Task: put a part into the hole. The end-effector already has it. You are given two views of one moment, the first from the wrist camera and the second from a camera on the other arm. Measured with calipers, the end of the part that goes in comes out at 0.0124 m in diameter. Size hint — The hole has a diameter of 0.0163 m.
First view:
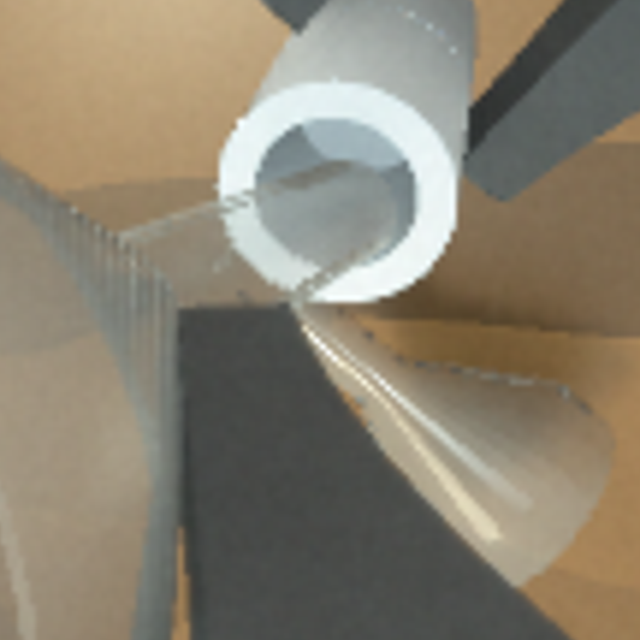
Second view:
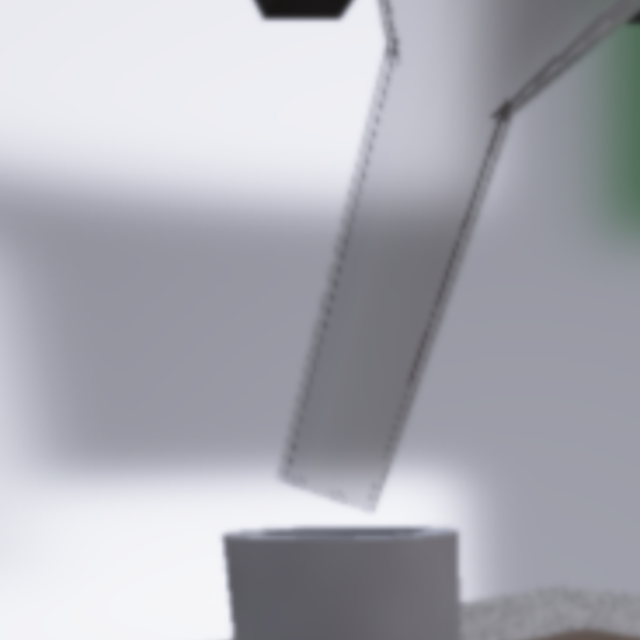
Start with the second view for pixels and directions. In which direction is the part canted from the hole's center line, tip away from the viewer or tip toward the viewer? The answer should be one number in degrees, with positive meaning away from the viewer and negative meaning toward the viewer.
0
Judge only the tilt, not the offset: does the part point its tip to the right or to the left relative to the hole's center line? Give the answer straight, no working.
Left
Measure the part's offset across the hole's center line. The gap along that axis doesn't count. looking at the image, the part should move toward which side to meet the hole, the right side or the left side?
the right side
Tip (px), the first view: (348, 209)
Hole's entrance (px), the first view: (334, 195)
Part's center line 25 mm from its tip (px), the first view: (215, 275)
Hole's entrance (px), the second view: (343, 531)
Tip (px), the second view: (325, 497)
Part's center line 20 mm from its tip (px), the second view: (387, 293)
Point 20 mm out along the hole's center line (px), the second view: (330, 316)
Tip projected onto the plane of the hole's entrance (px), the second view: (328, 531)
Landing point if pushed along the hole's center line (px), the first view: (353, 195)
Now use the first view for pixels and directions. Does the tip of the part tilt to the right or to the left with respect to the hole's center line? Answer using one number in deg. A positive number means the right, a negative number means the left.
20
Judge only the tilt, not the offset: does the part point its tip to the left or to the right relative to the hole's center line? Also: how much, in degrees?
20° right
